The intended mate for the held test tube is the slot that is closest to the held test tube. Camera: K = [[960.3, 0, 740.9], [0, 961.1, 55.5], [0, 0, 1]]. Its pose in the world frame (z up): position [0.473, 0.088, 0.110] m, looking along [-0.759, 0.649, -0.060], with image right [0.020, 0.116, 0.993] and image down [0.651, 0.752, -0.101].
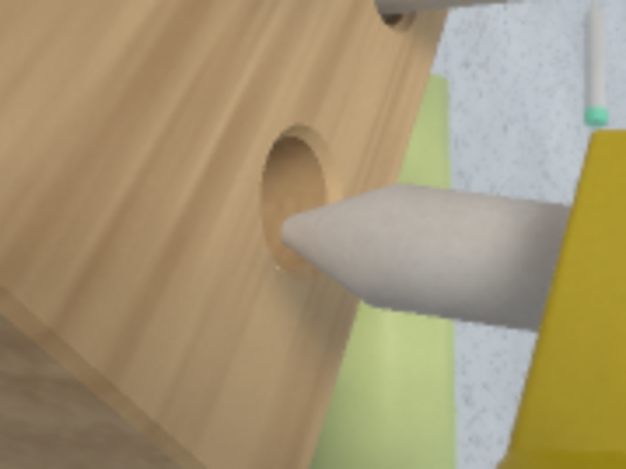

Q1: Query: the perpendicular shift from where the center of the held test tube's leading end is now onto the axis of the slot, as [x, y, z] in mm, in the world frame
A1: [-8.2, 5.9, 0.0]
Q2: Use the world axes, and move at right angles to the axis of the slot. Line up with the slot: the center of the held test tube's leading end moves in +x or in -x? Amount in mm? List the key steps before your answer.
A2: Move down in the image ≈ -2.1 mm, along [0.74, 0.68, 0.00]
Move away from the camera ≈ 9.8 mm, along [-0.68, 0.74, 0.00]
x: -2.1 × 0.74 + 9.8 × -0.68 = -8.2 mm
So: -x, 8.2 mm
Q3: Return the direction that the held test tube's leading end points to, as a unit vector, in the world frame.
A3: [-0.21, -0.08, -0.97]
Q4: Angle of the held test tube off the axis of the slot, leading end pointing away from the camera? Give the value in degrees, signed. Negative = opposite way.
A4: 5
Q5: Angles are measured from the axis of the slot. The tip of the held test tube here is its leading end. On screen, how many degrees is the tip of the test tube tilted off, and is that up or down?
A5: 12°, up
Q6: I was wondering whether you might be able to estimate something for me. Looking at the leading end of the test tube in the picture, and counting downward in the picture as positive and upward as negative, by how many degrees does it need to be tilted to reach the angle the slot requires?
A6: +12°
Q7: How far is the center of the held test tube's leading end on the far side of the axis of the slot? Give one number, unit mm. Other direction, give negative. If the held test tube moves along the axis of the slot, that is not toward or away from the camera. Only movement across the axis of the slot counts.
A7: -9.8
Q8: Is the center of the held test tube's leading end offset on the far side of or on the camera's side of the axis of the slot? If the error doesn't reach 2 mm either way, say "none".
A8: camera's side
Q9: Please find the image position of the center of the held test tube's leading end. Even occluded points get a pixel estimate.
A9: (290, 230)
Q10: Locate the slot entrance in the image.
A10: (304, 202)
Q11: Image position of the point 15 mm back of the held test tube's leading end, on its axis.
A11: (488, 258)
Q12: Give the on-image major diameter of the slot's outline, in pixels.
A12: 135 px
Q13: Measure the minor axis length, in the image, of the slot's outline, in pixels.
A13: 70 px
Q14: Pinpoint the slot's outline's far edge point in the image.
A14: (337, 199)
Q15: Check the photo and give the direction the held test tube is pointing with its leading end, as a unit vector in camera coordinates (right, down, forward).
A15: [-0.98, -0.10, 0.17]
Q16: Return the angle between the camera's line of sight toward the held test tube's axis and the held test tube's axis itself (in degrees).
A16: 57 deg
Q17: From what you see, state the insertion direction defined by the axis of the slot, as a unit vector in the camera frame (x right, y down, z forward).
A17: [-0.99, 0.10, 0.06]
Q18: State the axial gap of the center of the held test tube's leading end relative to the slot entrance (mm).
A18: 4.2 mm
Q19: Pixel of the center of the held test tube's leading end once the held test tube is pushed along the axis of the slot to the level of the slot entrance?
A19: (233, 235)
